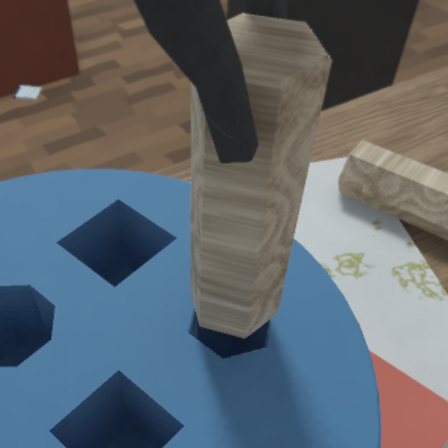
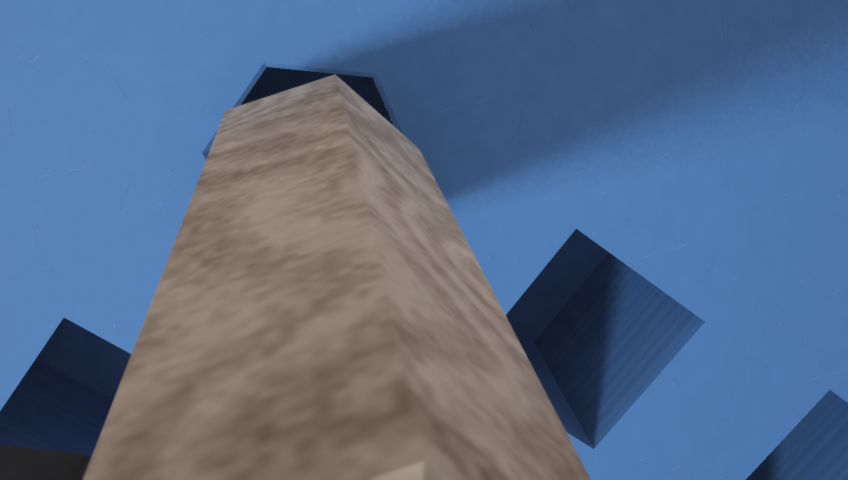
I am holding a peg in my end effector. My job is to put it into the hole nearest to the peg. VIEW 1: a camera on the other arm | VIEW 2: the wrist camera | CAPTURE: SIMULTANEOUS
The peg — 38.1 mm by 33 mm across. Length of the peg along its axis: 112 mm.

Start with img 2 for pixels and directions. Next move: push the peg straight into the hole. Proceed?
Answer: Not yet. Roll the peg 23.9 degrees clockwise, as seen from its rear end. Then push it straight in.
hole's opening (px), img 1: (231, 321)
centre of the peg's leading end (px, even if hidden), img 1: (233, 303)
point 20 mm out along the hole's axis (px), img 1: (234, 293)
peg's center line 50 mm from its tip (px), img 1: (242, 217)
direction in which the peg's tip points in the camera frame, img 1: [0.02, 0.60, 0.80]
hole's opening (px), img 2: (312, 161)
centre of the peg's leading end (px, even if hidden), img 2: (313, 181)
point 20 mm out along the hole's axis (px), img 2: (314, 193)
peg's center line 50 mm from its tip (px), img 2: (319, 299)
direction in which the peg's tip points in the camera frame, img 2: [-0.13, -0.34, 0.93]
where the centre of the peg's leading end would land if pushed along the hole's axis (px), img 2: (312, 161)
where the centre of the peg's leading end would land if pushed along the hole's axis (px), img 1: (231, 321)
